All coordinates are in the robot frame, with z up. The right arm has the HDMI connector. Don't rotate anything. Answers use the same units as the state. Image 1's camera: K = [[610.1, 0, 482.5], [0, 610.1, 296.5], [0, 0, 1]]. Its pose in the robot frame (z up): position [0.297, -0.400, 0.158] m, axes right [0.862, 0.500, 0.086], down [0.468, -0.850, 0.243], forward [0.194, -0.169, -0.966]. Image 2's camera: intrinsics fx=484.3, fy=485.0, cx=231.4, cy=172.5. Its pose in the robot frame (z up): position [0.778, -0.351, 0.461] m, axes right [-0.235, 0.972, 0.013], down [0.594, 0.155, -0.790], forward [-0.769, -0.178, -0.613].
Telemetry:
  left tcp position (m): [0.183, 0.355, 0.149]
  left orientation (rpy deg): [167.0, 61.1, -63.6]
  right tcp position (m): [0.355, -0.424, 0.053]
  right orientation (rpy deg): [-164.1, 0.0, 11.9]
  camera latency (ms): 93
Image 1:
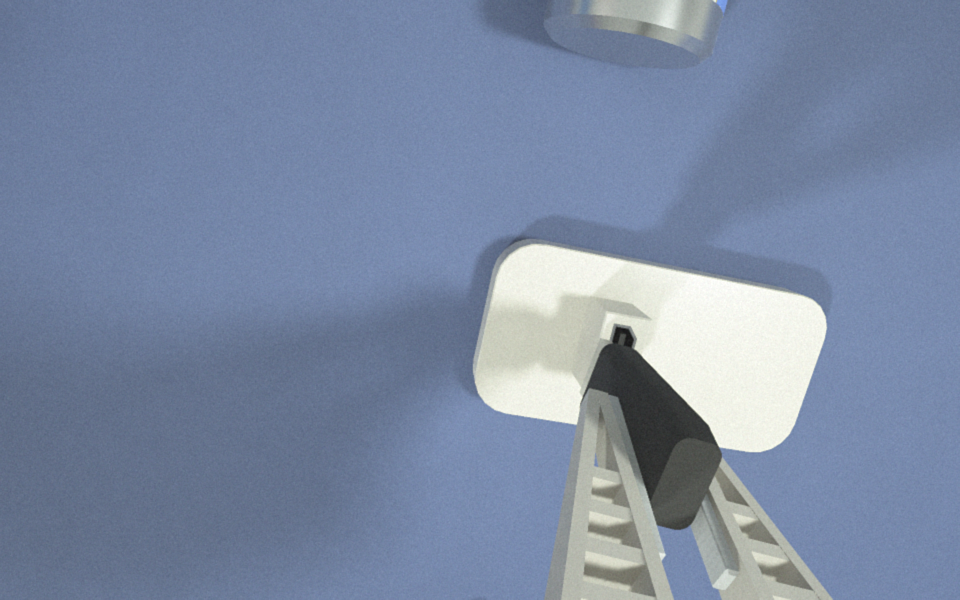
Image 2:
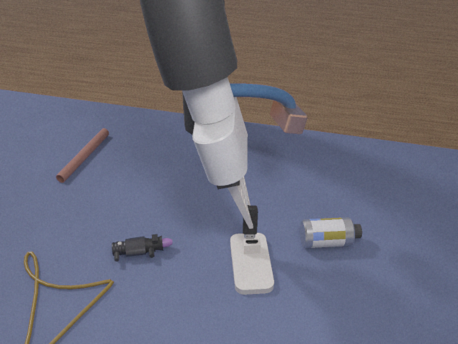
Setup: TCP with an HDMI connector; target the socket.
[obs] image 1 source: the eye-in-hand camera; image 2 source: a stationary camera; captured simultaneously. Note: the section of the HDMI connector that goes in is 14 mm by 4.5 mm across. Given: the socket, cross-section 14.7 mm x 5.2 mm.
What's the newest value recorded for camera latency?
93 ms
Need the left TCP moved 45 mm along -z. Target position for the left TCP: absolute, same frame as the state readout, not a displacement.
[0.183, 0.355, 0.104]
